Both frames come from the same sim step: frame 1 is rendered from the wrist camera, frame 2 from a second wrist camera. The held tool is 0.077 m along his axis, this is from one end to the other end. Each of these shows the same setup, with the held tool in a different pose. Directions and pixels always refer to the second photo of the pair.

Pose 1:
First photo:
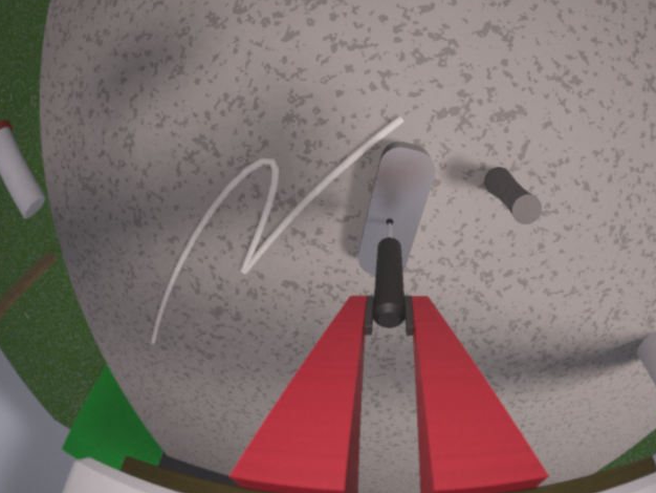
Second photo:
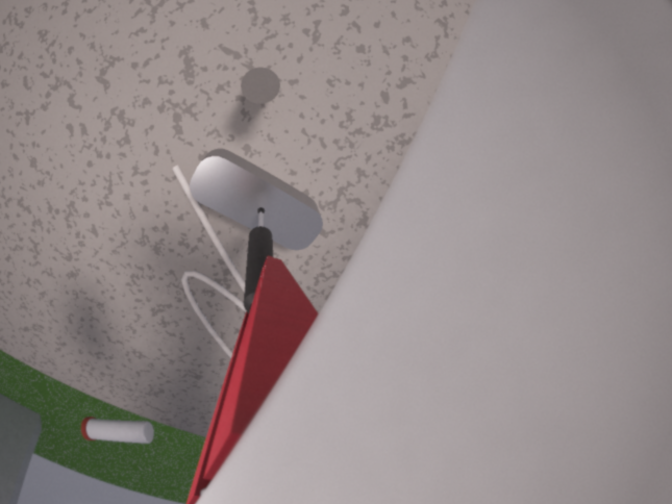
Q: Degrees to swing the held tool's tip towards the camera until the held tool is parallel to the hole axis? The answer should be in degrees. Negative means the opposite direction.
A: 0
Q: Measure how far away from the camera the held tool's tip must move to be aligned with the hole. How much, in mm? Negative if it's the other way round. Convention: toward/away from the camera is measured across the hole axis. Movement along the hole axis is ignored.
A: 0.0
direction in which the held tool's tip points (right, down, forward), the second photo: [-0.01, -0.63, 0.78]

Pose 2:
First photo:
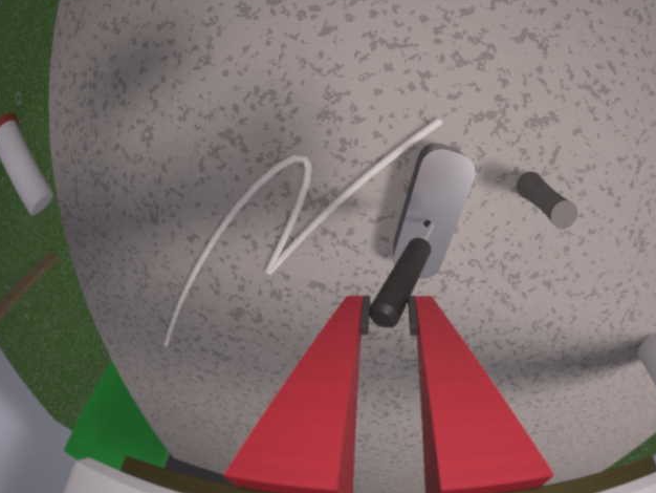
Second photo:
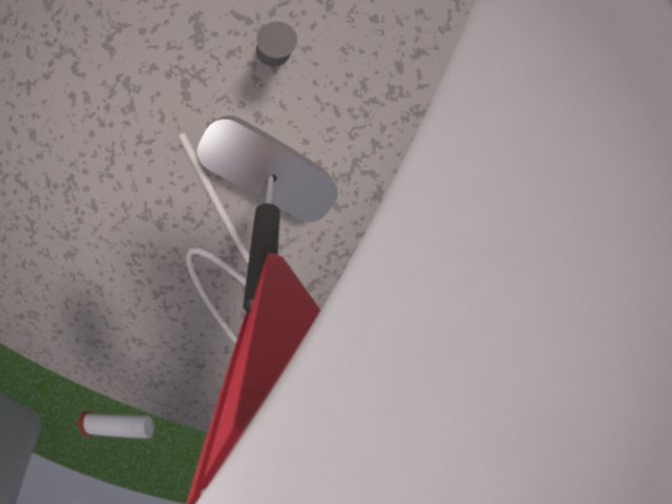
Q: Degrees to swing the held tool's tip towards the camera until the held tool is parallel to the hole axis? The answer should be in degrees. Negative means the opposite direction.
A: -18
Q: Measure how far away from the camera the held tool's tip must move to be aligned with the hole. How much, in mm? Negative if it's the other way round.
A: 2.9
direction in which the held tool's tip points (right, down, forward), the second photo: [0.06, -0.84, 0.54]
